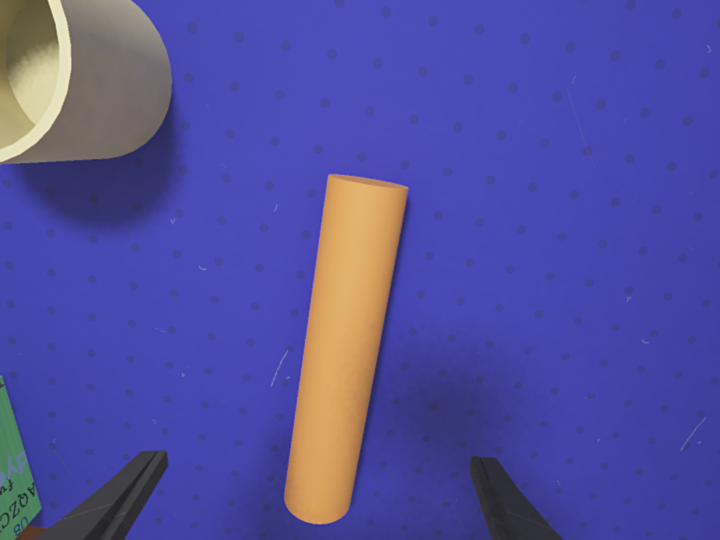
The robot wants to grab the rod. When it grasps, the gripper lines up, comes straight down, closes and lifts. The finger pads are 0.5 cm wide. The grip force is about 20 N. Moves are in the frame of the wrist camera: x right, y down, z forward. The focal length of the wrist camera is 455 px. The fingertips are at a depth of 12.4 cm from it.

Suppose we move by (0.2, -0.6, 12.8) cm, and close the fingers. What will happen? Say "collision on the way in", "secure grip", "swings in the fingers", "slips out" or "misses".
secure grip
